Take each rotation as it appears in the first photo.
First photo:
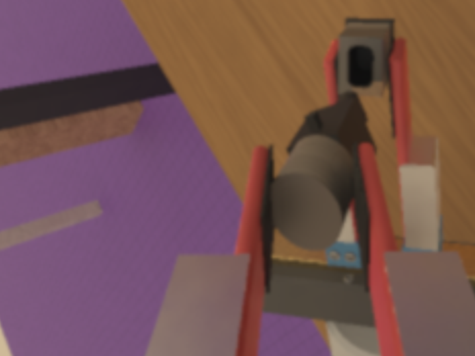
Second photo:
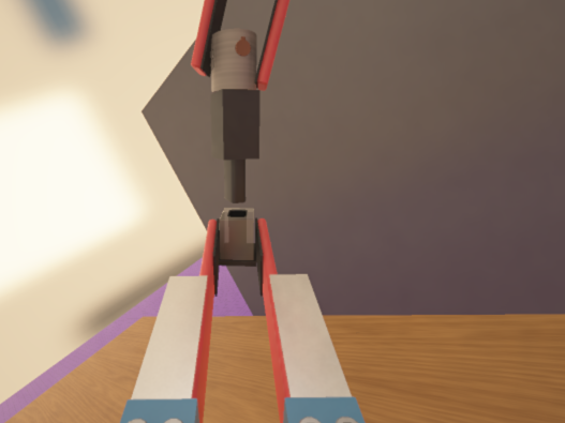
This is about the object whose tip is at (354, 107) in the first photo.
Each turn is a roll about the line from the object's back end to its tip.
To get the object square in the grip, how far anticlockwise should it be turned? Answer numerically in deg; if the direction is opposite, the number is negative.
-22.6
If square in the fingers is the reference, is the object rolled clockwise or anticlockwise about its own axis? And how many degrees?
22.6° anticlockwise
